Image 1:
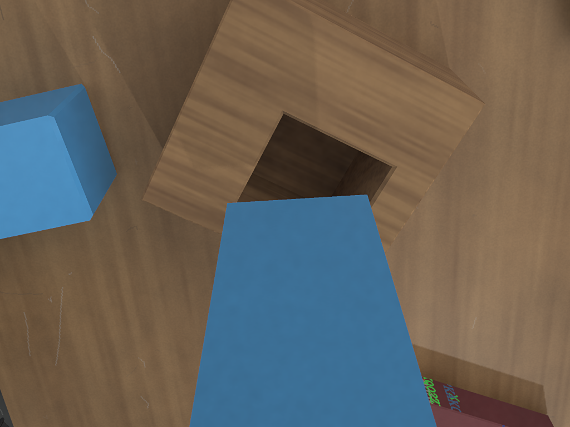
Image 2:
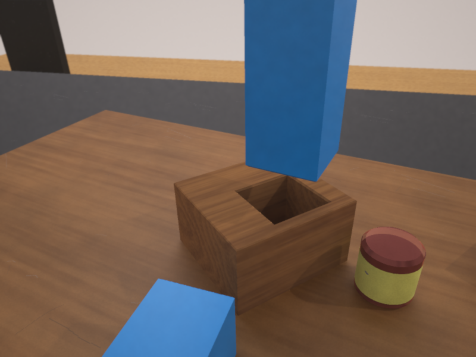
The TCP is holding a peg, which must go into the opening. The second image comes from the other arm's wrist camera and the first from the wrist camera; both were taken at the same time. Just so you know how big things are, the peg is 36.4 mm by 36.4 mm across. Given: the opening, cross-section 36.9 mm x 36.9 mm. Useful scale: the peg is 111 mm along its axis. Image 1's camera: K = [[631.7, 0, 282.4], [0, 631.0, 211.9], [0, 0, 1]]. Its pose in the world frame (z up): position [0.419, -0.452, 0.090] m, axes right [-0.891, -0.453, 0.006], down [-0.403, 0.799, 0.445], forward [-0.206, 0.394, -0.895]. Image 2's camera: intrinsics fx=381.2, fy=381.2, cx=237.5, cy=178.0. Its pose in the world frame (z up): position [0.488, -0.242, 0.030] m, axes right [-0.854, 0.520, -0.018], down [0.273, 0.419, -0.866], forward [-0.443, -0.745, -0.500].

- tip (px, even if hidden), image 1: (300, 256)
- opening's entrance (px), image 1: (309, 192)
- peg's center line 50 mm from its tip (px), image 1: (308, 381)
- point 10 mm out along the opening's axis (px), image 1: (311, 206)
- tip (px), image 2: (293, 159)
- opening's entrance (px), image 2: (281, 196)
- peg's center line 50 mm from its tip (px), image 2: (299, 59)
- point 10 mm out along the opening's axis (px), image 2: (282, 180)
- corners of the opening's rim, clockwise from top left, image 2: (236, 190), (287, 173), (329, 201), (274, 223)
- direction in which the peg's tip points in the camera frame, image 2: [0.02, 0.87, 0.50]
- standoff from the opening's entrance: 26.6 mm
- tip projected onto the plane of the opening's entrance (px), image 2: (290, 202)
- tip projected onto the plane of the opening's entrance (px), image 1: (297, 213)
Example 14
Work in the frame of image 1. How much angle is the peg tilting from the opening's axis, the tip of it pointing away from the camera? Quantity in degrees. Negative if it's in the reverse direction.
0
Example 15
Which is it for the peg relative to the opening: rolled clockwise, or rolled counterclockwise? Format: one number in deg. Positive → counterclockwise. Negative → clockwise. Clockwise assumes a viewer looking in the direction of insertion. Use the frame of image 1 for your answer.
31
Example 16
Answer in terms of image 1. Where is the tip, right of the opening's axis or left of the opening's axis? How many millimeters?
left, 4.2 mm
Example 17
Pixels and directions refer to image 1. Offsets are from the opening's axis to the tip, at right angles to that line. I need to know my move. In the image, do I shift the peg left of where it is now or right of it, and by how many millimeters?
Right of it, 4.2 mm
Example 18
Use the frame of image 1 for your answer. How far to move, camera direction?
6.8 mm toward the camera.
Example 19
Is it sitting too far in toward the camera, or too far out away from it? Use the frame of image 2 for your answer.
Too far in toward the camera
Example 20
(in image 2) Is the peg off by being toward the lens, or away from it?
Toward the lens, 6.2 mm.
